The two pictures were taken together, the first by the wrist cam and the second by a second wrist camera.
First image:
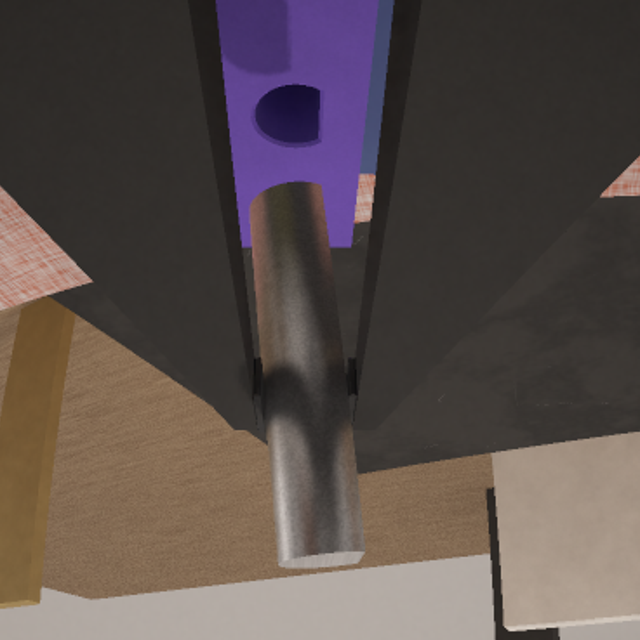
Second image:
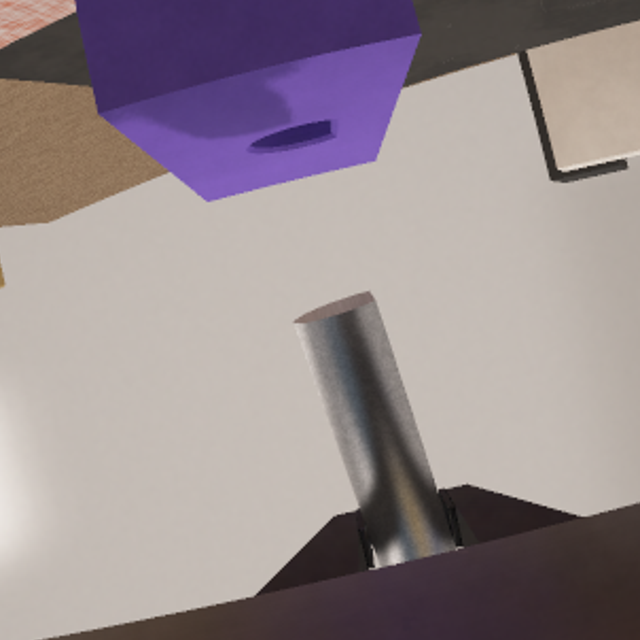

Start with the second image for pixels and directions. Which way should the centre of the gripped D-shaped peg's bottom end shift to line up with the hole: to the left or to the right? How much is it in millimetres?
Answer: 0.0 mm

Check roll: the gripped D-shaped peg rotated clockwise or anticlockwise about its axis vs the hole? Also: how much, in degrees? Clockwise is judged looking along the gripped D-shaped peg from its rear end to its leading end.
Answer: 1° anticlockwise

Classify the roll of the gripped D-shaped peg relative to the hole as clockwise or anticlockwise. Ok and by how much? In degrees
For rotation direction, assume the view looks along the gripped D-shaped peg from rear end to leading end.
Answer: 1° anticlockwise

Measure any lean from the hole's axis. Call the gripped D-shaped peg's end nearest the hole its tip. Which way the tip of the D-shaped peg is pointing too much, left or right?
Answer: It points too much to the left.

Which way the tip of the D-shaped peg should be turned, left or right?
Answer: It should be turned to the right.

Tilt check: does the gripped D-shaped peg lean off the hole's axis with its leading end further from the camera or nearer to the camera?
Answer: nearer

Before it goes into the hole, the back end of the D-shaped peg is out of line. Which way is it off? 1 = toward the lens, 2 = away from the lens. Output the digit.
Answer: 2
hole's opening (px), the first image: [295, 116]
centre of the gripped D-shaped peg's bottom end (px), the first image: [294, 208]
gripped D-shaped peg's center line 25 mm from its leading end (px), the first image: [305, 310]
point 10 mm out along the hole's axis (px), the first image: [295, 143]
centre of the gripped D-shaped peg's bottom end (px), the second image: [343, 304]
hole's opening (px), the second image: [303, 136]
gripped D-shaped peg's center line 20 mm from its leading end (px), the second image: [378, 408]
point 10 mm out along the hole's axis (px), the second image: [316, 190]
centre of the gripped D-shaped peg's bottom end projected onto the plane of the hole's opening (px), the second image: [303, 136]
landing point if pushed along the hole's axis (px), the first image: [295, 117]
